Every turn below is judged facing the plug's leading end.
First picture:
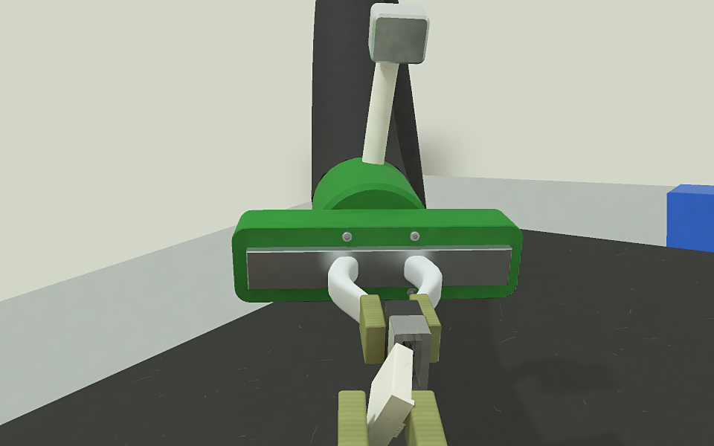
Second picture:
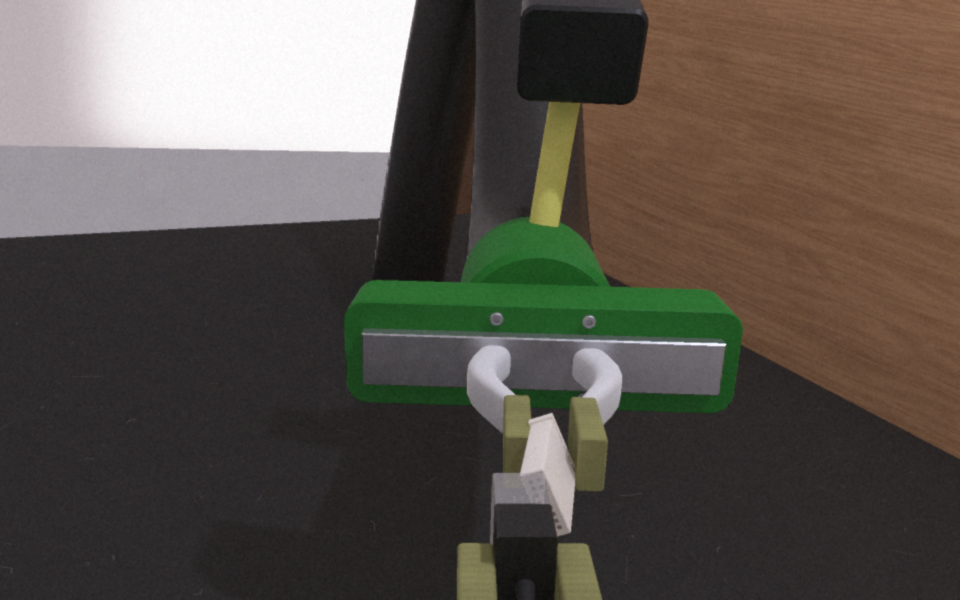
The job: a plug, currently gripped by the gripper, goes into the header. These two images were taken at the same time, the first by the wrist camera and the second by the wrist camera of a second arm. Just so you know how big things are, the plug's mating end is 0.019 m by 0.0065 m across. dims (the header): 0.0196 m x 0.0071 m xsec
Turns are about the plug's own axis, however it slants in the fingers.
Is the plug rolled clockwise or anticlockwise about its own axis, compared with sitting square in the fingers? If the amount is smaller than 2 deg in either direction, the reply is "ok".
anticlockwise
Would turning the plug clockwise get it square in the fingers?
yes
